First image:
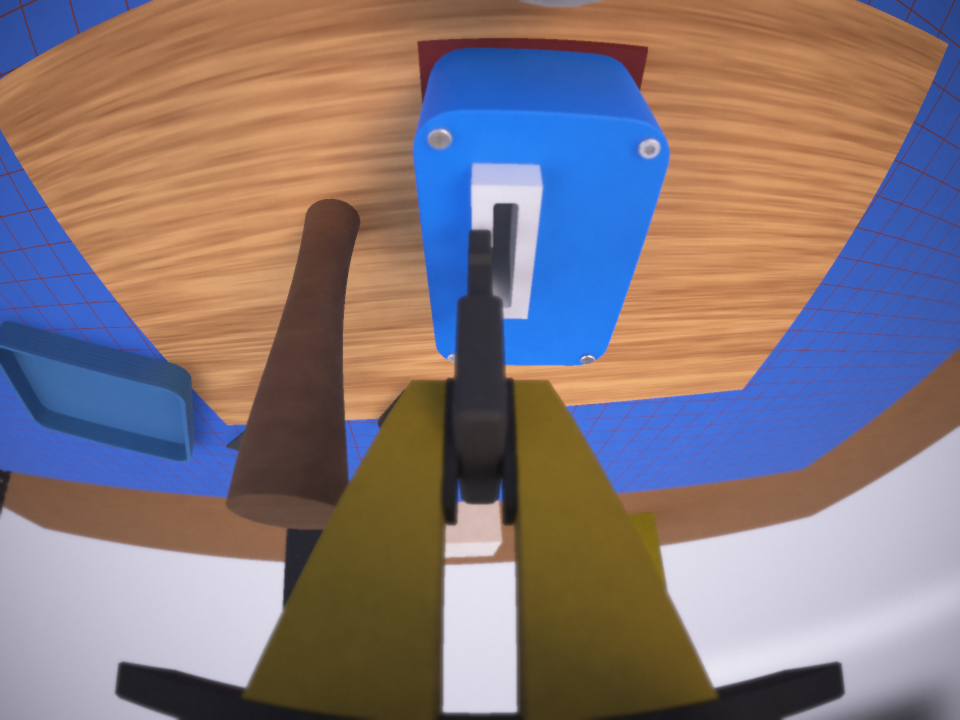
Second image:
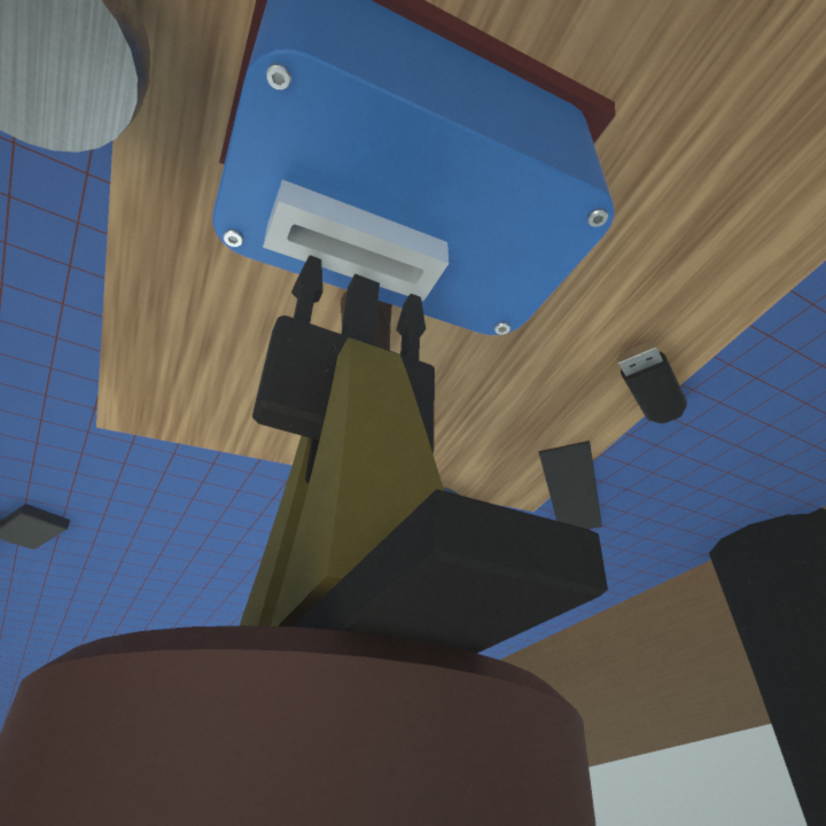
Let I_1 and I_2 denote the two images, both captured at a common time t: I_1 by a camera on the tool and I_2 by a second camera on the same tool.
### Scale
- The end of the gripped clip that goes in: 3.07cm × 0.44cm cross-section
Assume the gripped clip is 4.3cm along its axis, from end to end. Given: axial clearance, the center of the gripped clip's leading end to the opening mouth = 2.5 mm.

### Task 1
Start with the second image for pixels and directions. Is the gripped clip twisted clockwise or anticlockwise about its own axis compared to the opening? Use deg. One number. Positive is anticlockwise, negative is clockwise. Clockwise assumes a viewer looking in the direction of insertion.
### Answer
0
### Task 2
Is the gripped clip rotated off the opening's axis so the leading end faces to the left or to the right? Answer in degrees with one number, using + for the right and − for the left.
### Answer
3
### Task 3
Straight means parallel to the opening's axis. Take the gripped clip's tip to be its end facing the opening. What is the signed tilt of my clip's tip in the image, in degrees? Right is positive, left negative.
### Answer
3°
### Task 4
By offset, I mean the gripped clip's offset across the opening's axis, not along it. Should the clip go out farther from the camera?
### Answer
No
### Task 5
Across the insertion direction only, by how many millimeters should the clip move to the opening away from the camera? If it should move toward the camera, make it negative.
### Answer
-5.8 mm
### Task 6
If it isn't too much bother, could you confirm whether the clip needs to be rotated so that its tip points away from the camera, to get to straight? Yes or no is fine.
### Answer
No
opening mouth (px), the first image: (503, 260)
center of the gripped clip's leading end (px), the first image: (479, 280)
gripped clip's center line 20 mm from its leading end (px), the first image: (479, 355)
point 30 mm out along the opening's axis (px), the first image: (506, 383)
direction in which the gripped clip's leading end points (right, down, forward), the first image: [0.00, -0.80, 0.60]
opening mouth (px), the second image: (357, 255)
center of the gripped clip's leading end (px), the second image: (363, 283)
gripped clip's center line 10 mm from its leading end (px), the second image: (360, 313)
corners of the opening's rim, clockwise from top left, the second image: (292, 223), (424, 270), (415, 284), (286, 240)
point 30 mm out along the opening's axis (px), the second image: (351, 359)
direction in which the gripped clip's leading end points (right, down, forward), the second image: [0.03, -0.80, 0.60]
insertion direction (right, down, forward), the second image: [-0.01, -0.82, 0.57]
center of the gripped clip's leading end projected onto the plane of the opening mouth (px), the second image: (364, 275)
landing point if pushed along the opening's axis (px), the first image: (480, 272)
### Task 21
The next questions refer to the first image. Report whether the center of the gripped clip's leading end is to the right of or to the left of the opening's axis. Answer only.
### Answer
left
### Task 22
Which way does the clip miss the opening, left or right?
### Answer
left
